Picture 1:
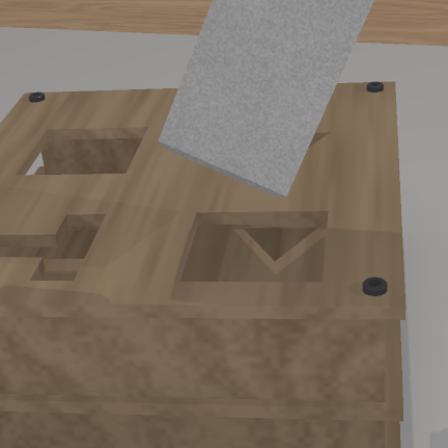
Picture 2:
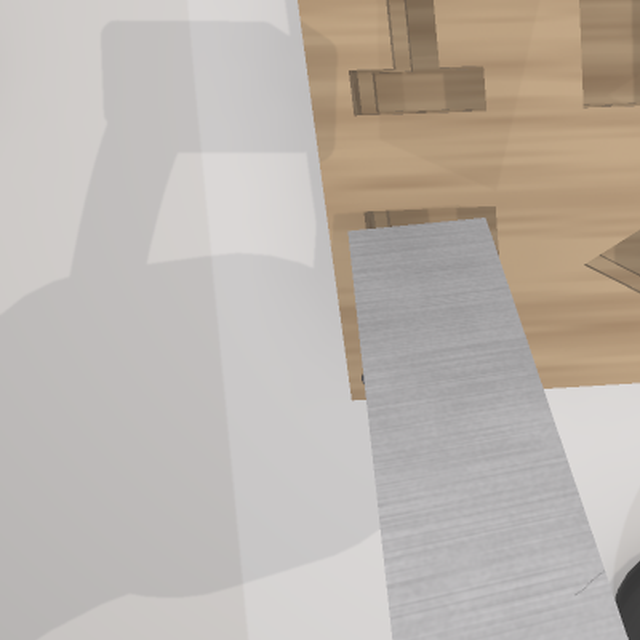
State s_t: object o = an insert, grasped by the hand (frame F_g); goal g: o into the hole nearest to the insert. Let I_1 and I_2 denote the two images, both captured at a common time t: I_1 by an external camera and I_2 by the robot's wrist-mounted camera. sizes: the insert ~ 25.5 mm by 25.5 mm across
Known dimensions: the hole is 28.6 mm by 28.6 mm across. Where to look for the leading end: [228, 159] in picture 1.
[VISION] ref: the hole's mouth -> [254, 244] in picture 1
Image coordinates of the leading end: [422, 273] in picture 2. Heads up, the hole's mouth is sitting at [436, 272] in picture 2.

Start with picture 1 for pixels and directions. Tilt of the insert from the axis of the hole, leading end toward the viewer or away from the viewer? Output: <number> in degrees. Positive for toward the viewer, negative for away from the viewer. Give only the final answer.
+9
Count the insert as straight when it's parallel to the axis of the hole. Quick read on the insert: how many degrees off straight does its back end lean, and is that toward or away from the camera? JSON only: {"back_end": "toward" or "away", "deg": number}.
{"back_end": "away", "deg": 9}
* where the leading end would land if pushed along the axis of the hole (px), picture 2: [434, 254]
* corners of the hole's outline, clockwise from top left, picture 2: [363, 211], [495, 206], [504, 329], [379, 336]
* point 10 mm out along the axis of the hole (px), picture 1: [251, 200]
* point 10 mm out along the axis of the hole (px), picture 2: [430, 282]
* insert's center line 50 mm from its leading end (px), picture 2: [463, 467]
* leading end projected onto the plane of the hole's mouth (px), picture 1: [235, 244]
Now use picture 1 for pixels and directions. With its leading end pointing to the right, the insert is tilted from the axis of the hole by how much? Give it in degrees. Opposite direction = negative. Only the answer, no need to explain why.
-27
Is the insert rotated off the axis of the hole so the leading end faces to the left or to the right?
left
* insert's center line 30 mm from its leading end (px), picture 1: [289, 12]
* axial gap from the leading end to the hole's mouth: 19.0 mm
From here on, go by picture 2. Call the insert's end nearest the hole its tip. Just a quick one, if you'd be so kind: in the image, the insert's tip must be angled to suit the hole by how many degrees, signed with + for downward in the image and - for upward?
+25°
